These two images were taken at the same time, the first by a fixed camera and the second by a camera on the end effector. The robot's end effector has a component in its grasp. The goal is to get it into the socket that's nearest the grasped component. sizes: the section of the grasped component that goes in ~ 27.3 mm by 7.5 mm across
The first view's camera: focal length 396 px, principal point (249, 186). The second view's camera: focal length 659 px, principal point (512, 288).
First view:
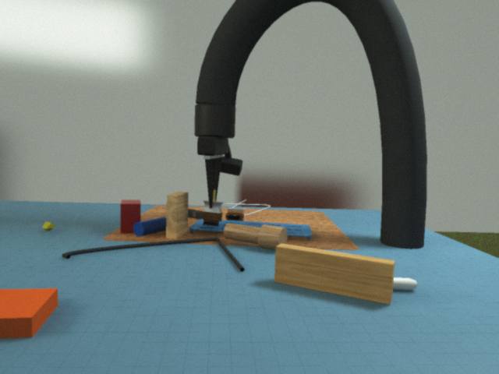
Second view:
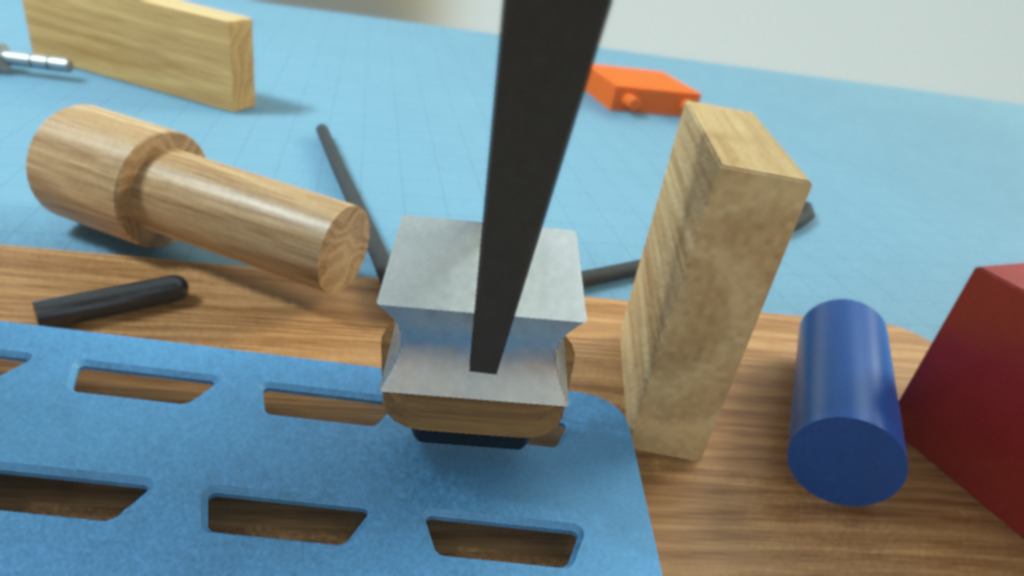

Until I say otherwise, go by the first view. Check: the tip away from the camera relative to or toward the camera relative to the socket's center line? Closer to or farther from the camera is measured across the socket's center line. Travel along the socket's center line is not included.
away
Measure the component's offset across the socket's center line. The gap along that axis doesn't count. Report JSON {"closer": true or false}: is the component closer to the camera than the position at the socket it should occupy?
{"closer": false}
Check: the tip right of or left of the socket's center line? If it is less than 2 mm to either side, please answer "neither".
right
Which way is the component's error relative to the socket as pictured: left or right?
Right
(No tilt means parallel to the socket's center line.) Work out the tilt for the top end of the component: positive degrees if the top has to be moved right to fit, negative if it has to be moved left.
-4°
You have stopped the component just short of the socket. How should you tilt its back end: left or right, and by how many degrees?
Left, 4°
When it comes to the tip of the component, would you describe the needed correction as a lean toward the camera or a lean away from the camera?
Away
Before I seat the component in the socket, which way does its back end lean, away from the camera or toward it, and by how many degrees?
Away from the camera, by 6 degrees.
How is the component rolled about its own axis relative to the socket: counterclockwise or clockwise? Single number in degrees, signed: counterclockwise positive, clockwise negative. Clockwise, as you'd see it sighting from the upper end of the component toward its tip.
0
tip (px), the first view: (211, 225)
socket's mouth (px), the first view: (206, 227)
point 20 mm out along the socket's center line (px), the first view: (206, 216)
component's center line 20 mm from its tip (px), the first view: (212, 213)
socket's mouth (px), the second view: (504, 425)
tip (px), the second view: (471, 432)
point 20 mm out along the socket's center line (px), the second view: (519, 350)
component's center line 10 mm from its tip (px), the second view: (474, 397)
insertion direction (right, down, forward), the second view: [-0.15, 0.86, 0.49]
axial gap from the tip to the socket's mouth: 3.5 mm
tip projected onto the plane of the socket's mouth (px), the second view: (468, 445)
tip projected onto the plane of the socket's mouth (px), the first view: (211, 227)
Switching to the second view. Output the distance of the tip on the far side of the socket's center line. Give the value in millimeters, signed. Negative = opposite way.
-7.9
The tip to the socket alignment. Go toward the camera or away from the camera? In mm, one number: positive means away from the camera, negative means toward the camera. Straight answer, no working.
7.9
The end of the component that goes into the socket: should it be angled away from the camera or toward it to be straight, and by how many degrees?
Toward the camera, 7°
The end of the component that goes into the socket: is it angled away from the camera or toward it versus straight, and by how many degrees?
Away from the camera, 7°
